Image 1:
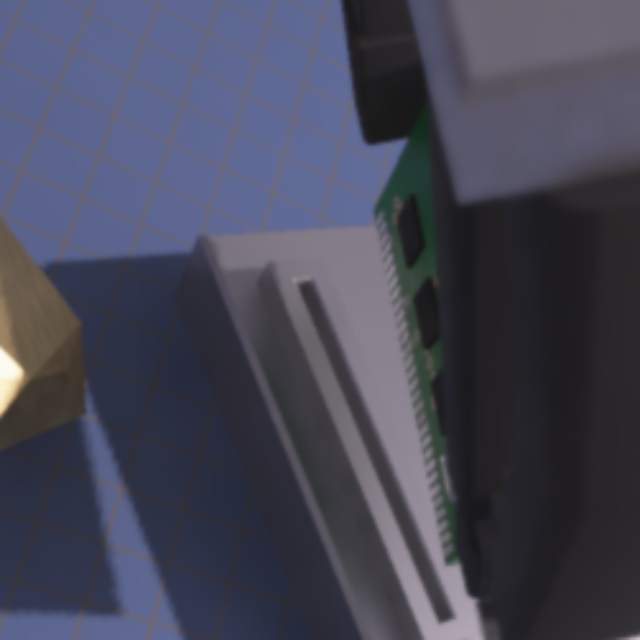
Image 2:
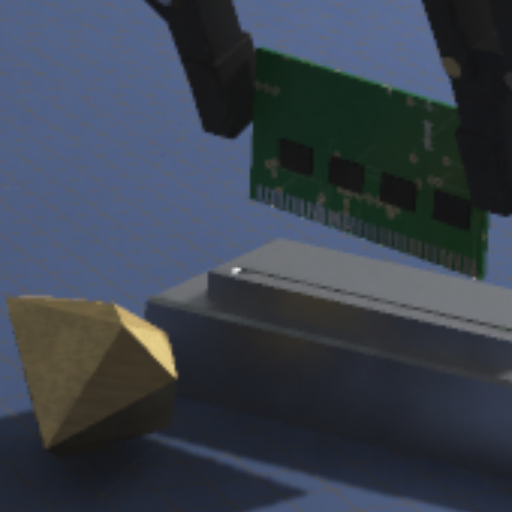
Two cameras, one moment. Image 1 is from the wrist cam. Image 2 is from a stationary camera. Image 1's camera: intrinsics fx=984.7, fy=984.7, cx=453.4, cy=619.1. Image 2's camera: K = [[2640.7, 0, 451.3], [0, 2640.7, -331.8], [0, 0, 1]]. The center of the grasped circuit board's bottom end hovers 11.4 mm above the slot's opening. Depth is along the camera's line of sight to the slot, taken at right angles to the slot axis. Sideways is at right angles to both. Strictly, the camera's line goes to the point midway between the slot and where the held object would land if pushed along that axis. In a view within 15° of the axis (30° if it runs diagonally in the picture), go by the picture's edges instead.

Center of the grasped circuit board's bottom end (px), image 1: [412, 382]
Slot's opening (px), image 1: [373, 445]
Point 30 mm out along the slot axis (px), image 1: [455, 351]
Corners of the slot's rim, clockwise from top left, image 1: [296, 280], [311, 278], [454, 617], [439, 621]
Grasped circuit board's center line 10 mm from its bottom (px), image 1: [434, 351]
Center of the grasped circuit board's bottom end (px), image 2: [363, 237]
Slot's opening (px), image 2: [370, 300]
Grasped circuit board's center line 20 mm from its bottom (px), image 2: [368, 147]
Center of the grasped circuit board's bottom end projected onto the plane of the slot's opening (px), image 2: [359, 290]
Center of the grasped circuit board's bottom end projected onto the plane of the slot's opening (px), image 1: [383, 415]

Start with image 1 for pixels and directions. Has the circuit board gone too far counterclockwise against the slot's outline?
No

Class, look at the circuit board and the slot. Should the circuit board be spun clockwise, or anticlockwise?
anticlockwise

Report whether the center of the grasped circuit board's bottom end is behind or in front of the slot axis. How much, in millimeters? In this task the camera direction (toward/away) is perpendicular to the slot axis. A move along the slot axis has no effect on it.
Behind, 6.2 mm

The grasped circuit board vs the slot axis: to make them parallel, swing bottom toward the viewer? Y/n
Yes

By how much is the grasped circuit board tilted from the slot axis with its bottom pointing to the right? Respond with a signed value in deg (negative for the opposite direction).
2

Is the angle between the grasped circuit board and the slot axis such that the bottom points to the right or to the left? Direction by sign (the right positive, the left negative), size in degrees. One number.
2

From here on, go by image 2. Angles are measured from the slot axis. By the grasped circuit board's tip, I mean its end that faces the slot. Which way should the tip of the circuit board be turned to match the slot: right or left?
Left

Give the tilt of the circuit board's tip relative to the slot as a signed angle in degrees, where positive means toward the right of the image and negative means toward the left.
+2°
